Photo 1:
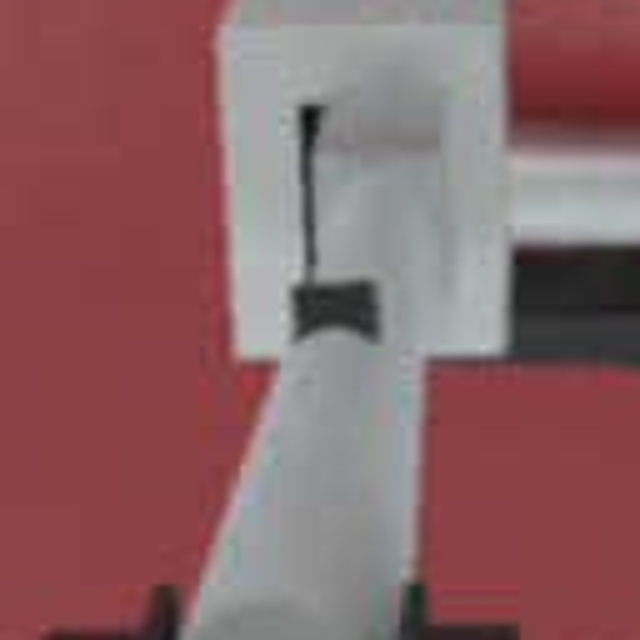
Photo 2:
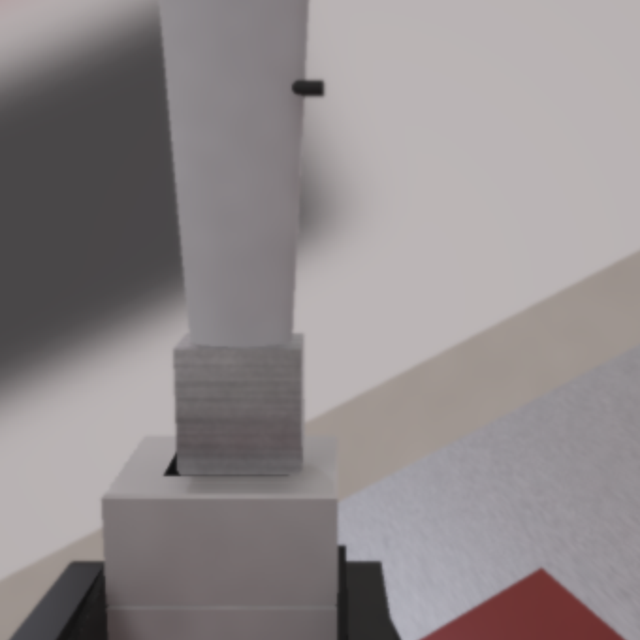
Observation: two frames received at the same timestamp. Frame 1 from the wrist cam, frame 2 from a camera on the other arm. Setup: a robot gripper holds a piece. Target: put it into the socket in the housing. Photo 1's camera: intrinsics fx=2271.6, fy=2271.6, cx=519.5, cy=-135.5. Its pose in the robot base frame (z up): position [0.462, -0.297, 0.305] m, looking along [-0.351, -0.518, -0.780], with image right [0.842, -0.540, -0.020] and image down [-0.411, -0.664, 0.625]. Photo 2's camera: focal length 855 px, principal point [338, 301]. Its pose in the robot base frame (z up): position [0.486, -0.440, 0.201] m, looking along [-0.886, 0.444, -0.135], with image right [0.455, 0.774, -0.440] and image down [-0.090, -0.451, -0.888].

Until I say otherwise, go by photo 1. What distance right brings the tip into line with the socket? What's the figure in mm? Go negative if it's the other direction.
-2.3
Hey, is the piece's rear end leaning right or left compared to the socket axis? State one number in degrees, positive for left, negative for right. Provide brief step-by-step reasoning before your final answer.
Tip at [395, 175]
50 mm back along its center line: [341, 454]
If it were straight, that would be at [341, 453]
The difference has a component of 0.2 px left
At about 15.82 px/mm, that's 0.2 / 15.82 = 0.0 mm
Its rear end leans asin(0.0 / 50) = 0° that way
Final answer: 0
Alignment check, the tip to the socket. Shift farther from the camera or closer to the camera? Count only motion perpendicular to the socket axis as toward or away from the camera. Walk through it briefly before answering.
Photo 1: tip at [395, 175], socket at [363, 195]
Photo 2: tip at [243, 462], socket at [230, 462]
Let g be the gap along the axis, d the offset away from photo 1's camera, and s the offset to the right in photo 1
s ≈ 2.3 mm
In photo 1 it looks -2.2 mm out along the axis: 0.36 g + 0.93 d - 0.01 s = -2.2
In photo 2 it looks -0.1 mm out along the axis: 0.94 g + 0.13 d - 0.32 s = -0.1
Solving: g = 1.1 mm, d = -2.7 mm
Final answer: farther
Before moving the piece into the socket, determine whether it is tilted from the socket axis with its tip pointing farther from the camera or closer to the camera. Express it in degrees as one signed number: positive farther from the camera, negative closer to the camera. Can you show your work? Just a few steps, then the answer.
Tip at [395, 175]
50 mm back along its center line: [341, 454]
If it were straight, that would be at [341, 453]
The difference has a component of 0.5 px farther from the camera
At about 14.52 px/mm, that's 0.5 / 14.52 = 0.0 mm
Its rear end leans asin(0.0 / 50) = 0° that way
Final answer: 0
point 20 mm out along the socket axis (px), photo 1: [342, 289]
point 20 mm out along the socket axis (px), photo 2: [227, 321]
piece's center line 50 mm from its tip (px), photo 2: [236, 84]
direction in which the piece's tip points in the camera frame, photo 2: [0.00, 0.99, 0.17]
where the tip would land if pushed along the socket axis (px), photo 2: [243, 469]
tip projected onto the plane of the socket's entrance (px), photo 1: [396, 171]
